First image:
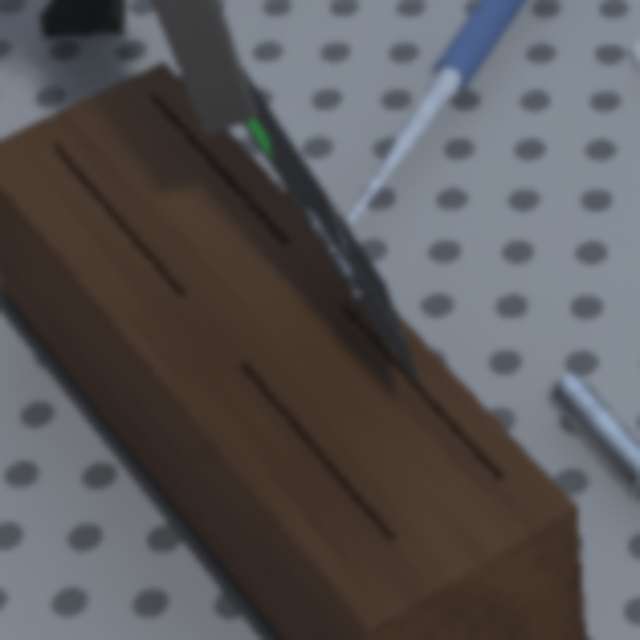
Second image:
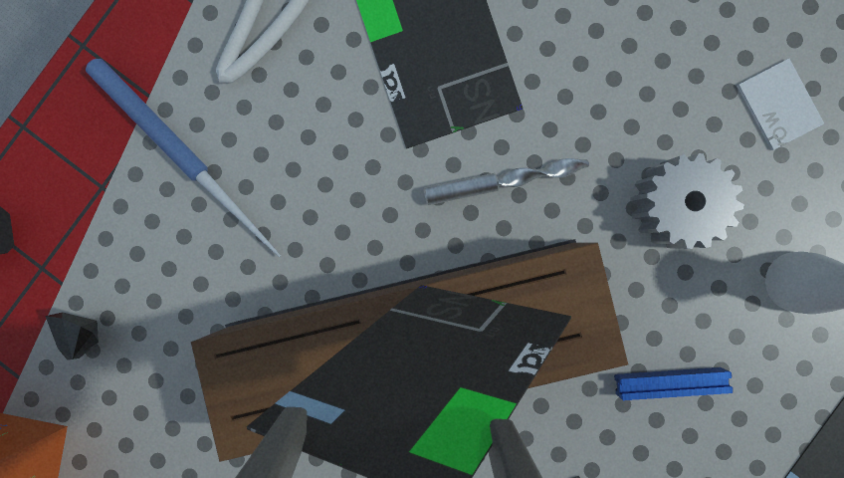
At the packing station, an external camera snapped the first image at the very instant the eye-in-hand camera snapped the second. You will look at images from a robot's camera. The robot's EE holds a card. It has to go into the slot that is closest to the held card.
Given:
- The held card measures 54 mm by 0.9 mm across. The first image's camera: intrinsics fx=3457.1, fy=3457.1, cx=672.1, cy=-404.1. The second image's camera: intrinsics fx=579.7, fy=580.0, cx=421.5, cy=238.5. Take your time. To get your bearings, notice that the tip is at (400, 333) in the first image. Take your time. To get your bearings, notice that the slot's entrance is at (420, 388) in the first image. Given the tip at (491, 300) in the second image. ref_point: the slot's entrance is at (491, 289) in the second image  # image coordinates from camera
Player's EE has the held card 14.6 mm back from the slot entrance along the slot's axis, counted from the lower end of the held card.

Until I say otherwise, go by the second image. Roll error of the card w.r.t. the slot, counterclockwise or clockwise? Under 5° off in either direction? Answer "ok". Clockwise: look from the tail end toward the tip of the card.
clockwise
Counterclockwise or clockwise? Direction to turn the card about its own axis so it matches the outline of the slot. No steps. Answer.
counterclockwise
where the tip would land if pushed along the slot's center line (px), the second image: (487, 296)
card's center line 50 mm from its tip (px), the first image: (257, 117)
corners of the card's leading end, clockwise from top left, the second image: (424, 285), (567, 314), (566, 317), (424, 287)
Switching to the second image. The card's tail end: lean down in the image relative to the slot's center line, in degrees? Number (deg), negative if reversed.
19
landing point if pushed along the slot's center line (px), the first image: (406, 387)
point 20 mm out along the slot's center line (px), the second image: (496, 294)
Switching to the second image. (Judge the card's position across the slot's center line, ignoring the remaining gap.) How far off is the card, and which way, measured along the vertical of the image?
2.3 mm toward the bottom
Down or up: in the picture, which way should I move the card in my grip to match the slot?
up
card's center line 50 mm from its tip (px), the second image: (419, 378)
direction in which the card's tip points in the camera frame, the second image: [0.48, -0.33, 0.81]
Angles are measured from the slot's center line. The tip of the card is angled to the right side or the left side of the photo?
It is angled to the right side.
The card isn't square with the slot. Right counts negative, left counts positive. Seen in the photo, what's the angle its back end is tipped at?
27°
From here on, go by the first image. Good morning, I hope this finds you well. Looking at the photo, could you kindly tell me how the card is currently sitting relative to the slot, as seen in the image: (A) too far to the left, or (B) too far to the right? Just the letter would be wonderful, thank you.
A
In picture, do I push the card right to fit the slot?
Yes
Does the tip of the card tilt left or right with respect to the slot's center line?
right
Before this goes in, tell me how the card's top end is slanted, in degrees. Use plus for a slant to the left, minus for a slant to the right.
+26°
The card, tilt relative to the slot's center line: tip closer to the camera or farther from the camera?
closer
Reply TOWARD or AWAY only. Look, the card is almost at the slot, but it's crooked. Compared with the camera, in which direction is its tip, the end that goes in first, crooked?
TOWARD
